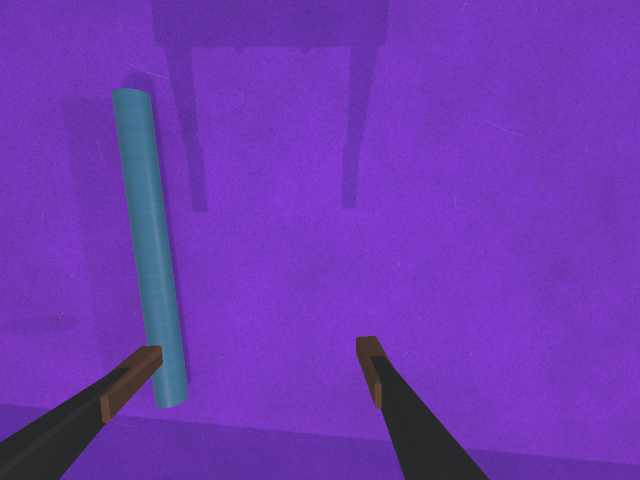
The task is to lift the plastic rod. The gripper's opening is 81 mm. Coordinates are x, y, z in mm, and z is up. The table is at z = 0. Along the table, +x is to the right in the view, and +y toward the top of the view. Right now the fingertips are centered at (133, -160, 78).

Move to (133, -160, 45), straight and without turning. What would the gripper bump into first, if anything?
Nothing
